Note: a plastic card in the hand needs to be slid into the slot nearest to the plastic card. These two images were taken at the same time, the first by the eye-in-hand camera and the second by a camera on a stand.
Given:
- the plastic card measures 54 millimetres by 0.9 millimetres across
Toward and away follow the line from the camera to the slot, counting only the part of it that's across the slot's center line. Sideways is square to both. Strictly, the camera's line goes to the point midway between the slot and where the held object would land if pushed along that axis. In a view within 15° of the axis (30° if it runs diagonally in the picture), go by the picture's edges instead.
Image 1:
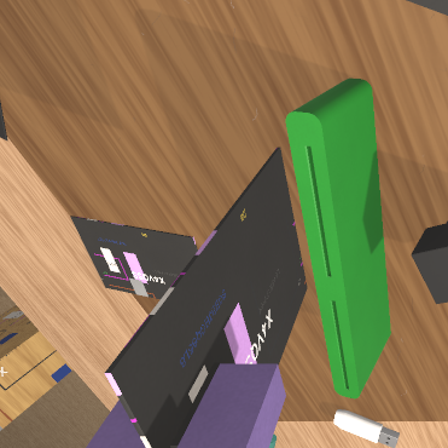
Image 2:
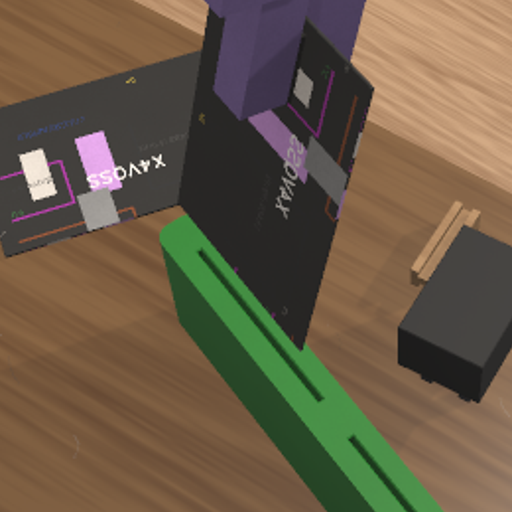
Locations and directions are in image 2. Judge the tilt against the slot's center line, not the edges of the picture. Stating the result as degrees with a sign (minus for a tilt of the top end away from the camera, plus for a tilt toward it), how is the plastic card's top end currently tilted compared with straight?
-7°

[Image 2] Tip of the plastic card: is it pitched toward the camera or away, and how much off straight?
Toward, 7°

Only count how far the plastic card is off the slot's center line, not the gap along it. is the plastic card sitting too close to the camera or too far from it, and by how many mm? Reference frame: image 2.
too far from the camera, 6 mm

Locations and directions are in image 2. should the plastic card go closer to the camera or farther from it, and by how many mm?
closer to the camera, 6 mm

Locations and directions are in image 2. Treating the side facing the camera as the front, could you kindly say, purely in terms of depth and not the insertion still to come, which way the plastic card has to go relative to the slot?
Toward the front

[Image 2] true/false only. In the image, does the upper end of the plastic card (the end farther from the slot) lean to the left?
false

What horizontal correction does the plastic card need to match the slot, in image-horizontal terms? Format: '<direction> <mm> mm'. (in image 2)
right 3 mm

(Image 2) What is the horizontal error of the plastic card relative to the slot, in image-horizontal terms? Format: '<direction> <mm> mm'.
left 3 mm

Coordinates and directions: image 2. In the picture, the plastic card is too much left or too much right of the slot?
Too much left
